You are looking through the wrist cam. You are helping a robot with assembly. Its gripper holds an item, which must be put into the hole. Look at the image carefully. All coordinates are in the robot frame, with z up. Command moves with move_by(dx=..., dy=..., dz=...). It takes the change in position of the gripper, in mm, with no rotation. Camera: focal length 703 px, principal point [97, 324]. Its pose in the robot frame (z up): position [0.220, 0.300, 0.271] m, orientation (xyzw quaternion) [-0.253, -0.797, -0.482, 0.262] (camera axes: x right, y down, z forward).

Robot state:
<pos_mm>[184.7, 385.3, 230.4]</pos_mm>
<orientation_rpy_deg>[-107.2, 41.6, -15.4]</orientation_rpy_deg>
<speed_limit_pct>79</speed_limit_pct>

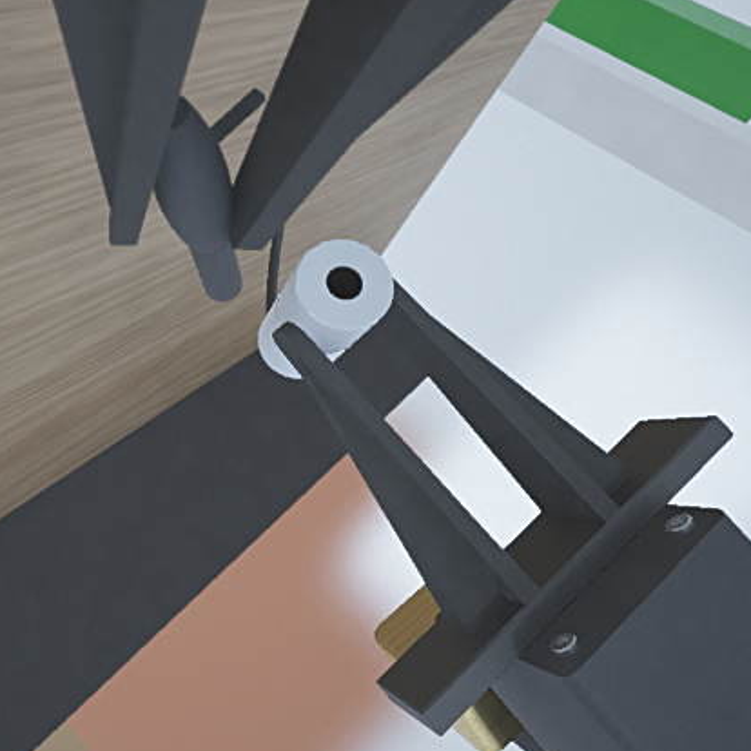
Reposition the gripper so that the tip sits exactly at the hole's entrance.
move_by(dx=-26.9, dy=25.0, dz=9.0)

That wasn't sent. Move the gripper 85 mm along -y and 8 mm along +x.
move_by(dx=8.0, dy=-85.0, dz=0.0)
